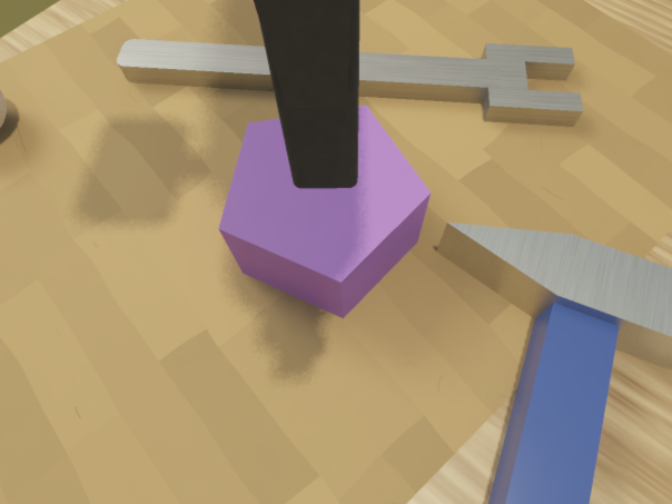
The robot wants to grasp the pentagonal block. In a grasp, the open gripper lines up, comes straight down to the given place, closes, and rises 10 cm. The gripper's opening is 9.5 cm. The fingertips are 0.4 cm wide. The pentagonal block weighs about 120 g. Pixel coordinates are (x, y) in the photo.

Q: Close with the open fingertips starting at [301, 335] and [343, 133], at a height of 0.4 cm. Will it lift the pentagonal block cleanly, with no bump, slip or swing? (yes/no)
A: yes
